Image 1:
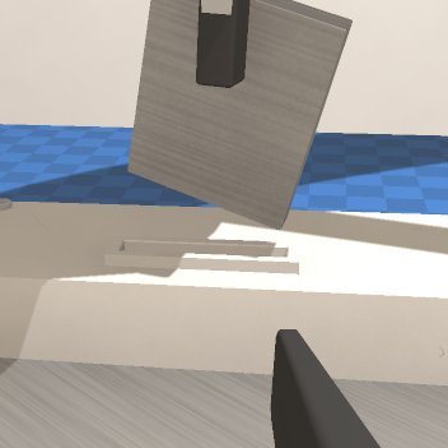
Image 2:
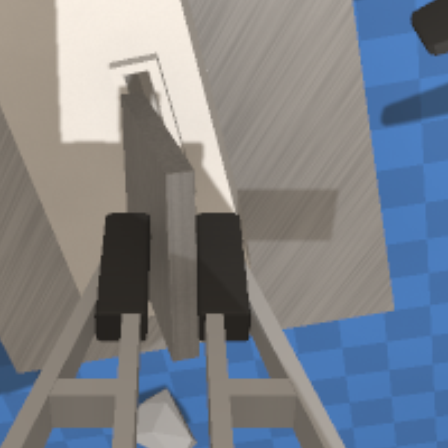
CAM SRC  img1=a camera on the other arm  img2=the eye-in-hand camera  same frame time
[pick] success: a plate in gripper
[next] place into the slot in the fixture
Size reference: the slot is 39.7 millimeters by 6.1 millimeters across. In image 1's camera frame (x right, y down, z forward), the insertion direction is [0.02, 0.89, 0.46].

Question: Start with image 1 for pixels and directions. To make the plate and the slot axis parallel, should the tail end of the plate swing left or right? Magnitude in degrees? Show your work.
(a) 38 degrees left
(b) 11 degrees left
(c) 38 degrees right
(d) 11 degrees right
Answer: Leading end at (206, 195)
30 mm back along its center line: (233, 79)
If it were straight, that would be at (206, 63)
The difference has a component of 26.1 px right
At about 4.69 px/mm, that's 26.1 / 4.69 = 5.6 mm
Its tail end leans asin(5.6 / 30) = 11° that way, so its leading end points left
=> b
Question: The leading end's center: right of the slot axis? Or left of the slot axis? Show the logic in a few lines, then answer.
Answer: Leading end at (206, 195), slot at (203, 248)
Gap along the axis ≈ 11.5 mm
Pushed straight in, it lands at (206, 240)
Its miss has a component of 3.4 px right
Scale that way ≈ 4.15 px/mm
Offset = 3.4 / 4.15 = 0.8 mm
=> right
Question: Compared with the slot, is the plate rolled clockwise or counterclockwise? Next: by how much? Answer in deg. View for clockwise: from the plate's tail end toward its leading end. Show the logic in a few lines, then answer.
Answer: Across its leading end, its midline runs from (132, 166) to (283, 225)
Matched to the slot, that would run from (126, 176) to (286, 214)
So it's rolled about 13° clockwise
=> clockwise, 13 degrees
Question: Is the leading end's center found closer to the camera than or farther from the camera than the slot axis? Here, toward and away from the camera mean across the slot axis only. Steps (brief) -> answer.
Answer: Image 1: leading end at (206, 195), slot at (203, 248)
Image 2: leading end at (135, 169), slot at (155, 137)
Let g be the gap along the axis, d the offset away from image 1's camera, and s the offset to the right in image 1
s ≈ 0.8 mm
In image 1 it looks 12.5 mm out along the axis: 0.92 g + 0.39 d = 12.5
In image 2 it looks -4.7 mm across the axis (right is positive): -0.93 d - 0.36 s = -4.7
Solving: g = 11.6 mm, d = 4.7 mm
=> farther
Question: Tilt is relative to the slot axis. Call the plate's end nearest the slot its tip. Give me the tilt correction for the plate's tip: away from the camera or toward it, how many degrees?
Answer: Toward the camera, 18°
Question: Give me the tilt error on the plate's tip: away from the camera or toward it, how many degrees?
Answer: Away from the camera, 18°
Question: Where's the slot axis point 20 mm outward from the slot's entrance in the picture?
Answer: (202, 166)
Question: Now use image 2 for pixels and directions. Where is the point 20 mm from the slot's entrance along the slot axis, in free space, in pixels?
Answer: (154, 189)
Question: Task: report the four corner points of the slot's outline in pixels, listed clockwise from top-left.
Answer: (123, 76), (148, 71), (184, 193), (162, 197)
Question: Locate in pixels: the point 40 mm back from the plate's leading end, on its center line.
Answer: (173, 247)
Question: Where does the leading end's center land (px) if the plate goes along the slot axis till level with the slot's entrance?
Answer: (136, 140)
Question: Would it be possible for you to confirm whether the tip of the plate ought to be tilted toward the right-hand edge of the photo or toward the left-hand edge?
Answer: It ought to be tilted toward the right-hand edge.
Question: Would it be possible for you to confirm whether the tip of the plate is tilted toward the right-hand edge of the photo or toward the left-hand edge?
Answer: It is tilted toward the left-hand edge.
